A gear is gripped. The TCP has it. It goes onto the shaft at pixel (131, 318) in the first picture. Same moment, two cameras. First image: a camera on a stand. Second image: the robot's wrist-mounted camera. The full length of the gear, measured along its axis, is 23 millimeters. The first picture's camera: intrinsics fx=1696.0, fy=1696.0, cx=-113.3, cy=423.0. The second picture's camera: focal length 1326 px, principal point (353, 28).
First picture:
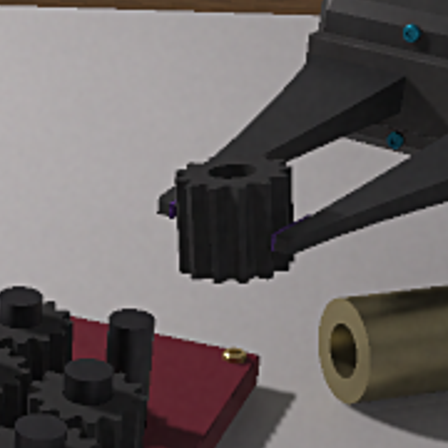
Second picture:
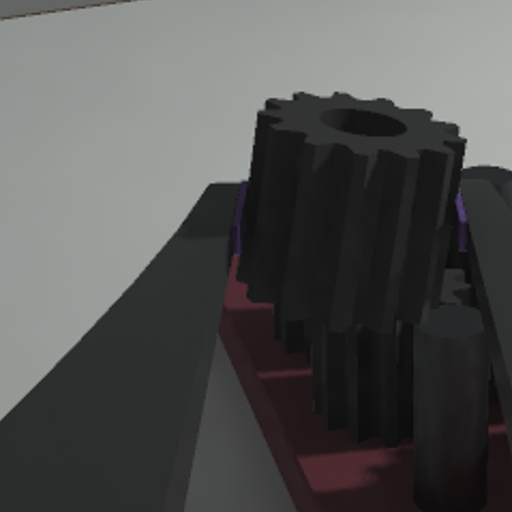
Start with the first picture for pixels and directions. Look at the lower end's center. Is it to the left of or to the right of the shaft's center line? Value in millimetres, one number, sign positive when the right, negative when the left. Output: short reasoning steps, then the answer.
Lower end at (236, 264), shaft at (131, 318)
Gap along the axis ≈ 13.3 mm
Pushed straight on, it lands at (230, 315)
Its miss has a component of 98.0 px to the right
Scale that way ≈ 4.25 px/mm
Offset = 98.0 / 4.25 = 23.1 mm
So: 23.1
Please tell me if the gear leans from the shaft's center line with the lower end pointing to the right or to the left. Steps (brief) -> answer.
Lower end at (236, 264)
20 mm back along its center line: (232, 182)
If it were straight, that would be at (244, 184)
The difference has a component of 11.9 px to the left
At about 4.43 px/mm, that's 11.9 / 4.43 = 2.7 mm
Its top leans asin(2.7 / 20) = 8° that way, so its lower end points to the right
So: right
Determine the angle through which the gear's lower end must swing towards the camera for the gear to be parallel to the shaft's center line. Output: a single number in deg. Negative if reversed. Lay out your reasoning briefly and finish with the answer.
If it were straight, the gear would be seen about 66° from end-on
It's seen about 70° from end-on
Its top leans 70 - 66 = 4° further from the camera, so its lower end points nearer to the camera
So: -4
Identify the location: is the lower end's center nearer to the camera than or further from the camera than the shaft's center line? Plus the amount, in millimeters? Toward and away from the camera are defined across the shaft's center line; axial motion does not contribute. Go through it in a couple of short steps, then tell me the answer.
The first picture: lower end at (236, 264), shaft at (131, 318)
The second picture: lower end at (337, 287), shaft at (451, 320)
Let g be the gap along the axis, d the offset away from the first picture's camera, and s the offset to the right in the first picture
s ≈ 23.1 mm
In the first picture it looks 14.4 mm out along the axis: 0.9 g + 0.44 d - 0.01 s = 14.4
In the second picture it looks 3.9 mm out along the axis: 0.9 g - 0.35 d - 0.26 s = 3.9
Solving: g = 13.3 mm, d = 6.0 mm
So: further, 6.0 mm
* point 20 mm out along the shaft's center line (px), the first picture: (137, 241)
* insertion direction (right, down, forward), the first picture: [0.00, 0.87, 0.50]
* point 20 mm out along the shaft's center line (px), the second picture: (452, 191)
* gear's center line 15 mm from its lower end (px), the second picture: (354, 179)
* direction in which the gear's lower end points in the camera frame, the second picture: [-0.14, 0.97, 0.21]
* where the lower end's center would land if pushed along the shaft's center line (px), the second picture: (339, 380)
